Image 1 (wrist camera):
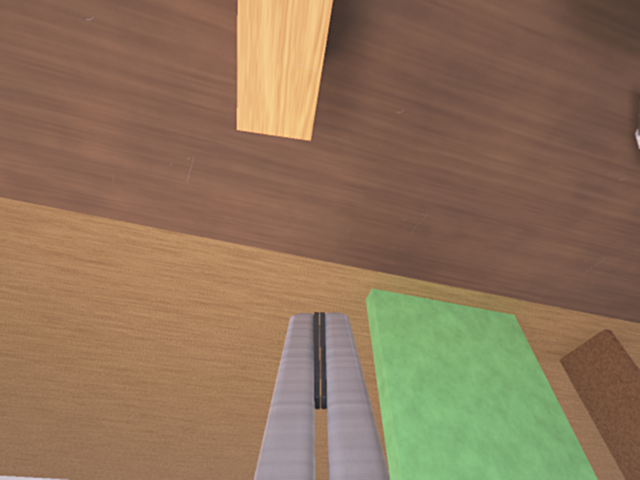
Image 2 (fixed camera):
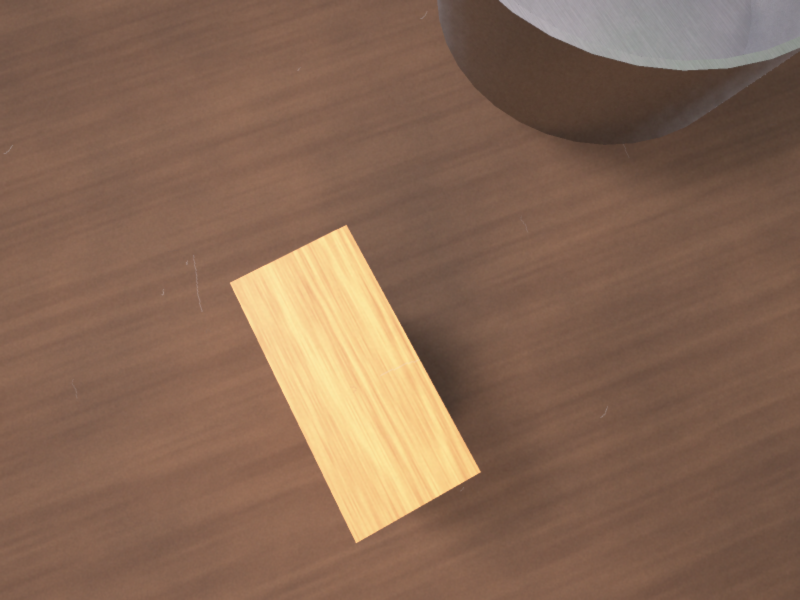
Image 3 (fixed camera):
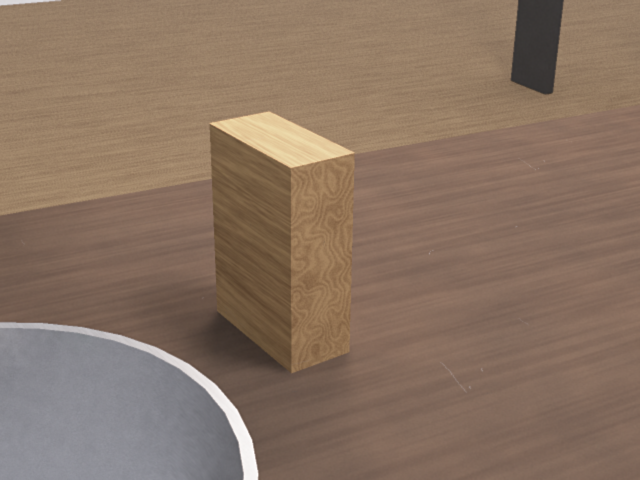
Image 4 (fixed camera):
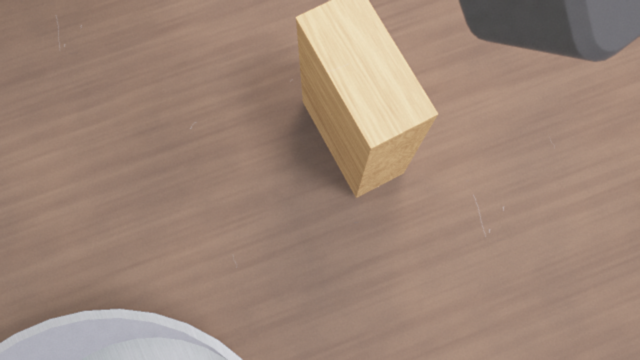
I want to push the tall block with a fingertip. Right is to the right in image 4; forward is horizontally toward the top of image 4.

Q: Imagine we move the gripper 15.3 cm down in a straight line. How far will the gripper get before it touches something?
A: About 14.3 cm
